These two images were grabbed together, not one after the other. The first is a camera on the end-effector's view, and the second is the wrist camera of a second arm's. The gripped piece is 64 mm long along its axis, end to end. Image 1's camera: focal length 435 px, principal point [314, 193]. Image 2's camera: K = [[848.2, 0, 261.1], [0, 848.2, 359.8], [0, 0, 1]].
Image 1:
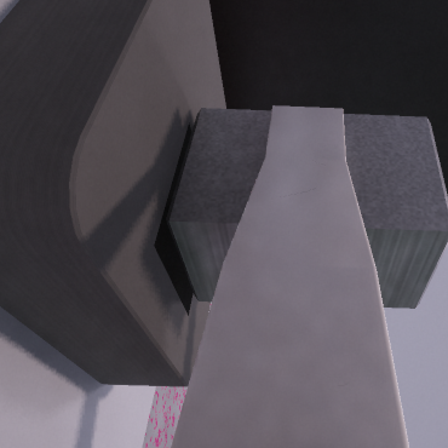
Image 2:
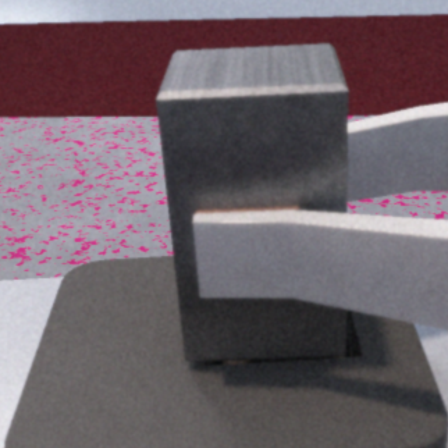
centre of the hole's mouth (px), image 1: [188, 221]
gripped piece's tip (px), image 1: [195, 206]
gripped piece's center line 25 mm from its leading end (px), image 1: [286, 209]
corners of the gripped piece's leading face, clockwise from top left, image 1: [197, 114], [215, 197], [194, 295], [165, 219]
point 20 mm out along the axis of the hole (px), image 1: [261, 224]
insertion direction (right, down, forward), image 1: [-1.00, -0.04, -0.02]
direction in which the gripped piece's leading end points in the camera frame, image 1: [-1.00, -0.04, -0.02]
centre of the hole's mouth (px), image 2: [279, 321]
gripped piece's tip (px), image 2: [265, 321]
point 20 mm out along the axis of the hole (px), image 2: [276, 251]
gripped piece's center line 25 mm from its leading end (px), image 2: [260, 231]
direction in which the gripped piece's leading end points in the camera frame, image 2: [0.05, 0.84, 0.54]
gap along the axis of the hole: 2 mm
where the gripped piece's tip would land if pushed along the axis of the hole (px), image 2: [265, 327]
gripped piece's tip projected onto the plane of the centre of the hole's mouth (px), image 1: [189, 206]

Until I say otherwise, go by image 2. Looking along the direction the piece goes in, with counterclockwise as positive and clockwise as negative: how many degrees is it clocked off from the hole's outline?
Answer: -2°

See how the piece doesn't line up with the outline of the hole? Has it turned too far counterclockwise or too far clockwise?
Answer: clockwise

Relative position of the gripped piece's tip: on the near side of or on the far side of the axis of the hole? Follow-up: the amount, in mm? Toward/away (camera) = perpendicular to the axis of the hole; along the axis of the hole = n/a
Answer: near side, 2 mm

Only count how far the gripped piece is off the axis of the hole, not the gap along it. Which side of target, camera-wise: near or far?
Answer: Near.
